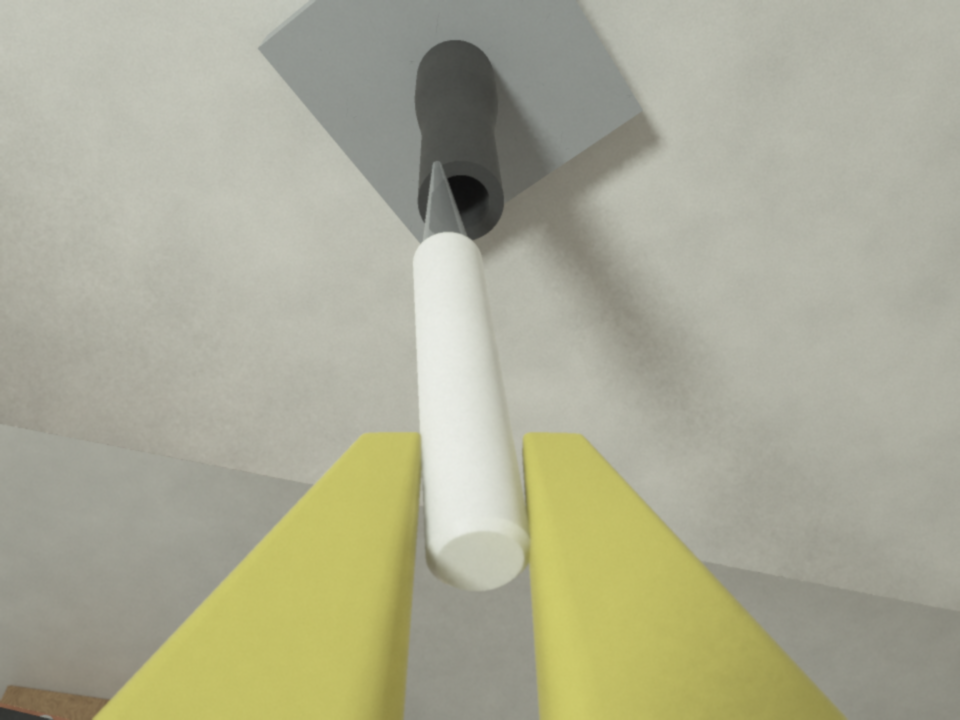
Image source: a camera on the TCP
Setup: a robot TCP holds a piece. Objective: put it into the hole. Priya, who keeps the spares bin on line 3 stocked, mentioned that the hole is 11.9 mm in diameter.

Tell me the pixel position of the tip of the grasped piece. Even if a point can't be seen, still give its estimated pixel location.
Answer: [437, 165]
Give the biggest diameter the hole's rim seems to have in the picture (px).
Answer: 58 px
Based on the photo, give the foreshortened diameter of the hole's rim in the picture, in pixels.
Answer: 54 px
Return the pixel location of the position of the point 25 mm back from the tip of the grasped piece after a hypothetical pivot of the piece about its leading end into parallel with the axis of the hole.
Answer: [436, 217]
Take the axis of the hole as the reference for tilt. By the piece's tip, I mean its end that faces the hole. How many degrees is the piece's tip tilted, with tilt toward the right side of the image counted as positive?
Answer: -3°
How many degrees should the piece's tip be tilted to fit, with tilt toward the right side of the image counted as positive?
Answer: 3°
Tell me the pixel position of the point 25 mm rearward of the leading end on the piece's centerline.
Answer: [443, 223]
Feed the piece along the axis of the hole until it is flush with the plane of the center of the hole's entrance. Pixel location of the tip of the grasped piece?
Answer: [437, 156]
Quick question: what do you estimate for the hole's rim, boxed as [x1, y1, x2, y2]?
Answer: [431, 174, 489, 229]
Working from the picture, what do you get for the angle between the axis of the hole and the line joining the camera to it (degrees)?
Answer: 23°
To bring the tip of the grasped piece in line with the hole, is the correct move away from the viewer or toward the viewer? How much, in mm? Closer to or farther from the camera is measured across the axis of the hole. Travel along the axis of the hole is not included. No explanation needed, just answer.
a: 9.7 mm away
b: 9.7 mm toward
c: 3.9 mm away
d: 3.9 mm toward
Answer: a
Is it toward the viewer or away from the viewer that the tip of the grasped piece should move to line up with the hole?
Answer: away
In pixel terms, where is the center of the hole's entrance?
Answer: [461, 202]
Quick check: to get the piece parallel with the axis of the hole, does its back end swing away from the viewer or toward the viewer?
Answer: toward
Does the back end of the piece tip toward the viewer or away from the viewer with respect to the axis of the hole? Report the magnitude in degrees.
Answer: away, 3°
